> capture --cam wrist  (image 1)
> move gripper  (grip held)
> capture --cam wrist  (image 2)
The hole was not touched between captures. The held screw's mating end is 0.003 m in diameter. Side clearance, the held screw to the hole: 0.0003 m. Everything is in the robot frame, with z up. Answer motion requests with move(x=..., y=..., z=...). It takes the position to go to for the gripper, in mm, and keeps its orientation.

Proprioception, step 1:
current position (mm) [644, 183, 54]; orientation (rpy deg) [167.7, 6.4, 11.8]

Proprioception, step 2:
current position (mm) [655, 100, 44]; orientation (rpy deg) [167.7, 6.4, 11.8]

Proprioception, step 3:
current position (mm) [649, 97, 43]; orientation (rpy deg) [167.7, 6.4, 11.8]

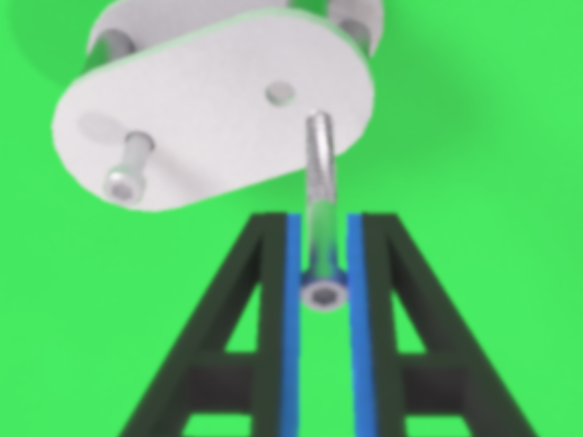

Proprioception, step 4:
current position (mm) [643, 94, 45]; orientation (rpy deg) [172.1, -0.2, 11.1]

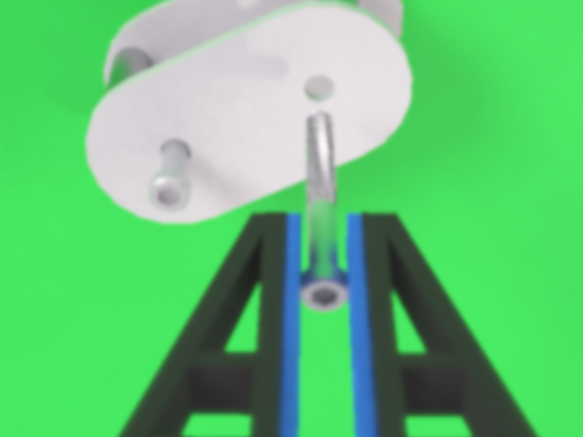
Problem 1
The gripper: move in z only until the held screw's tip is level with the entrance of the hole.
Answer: move(x=643, y=94, z=37)
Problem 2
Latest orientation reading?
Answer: [172.1, -0.2, 11.1]
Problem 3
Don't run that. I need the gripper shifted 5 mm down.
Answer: move(x=643, y=94, z=40)
